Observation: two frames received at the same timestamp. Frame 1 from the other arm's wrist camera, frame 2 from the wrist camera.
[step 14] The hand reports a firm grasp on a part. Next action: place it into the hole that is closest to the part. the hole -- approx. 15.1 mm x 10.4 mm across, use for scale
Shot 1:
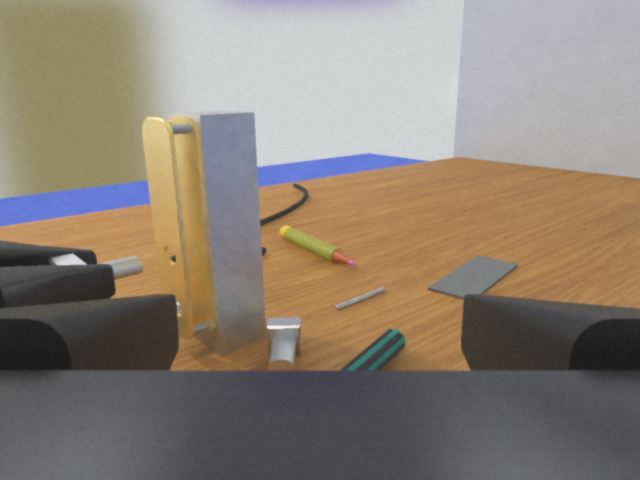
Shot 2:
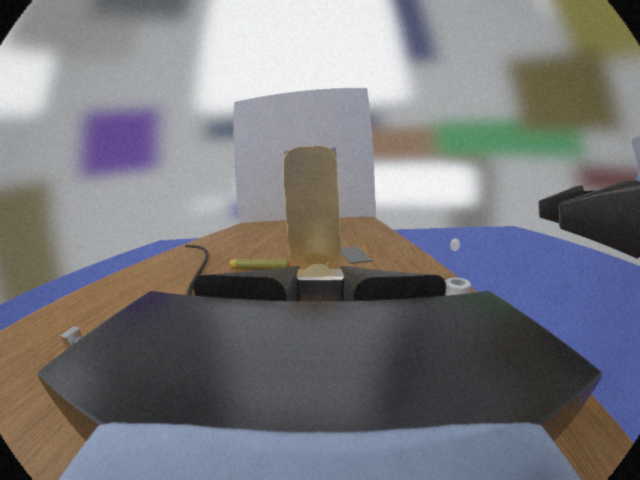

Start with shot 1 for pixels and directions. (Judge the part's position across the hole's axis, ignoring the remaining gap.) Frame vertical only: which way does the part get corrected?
Toward the top
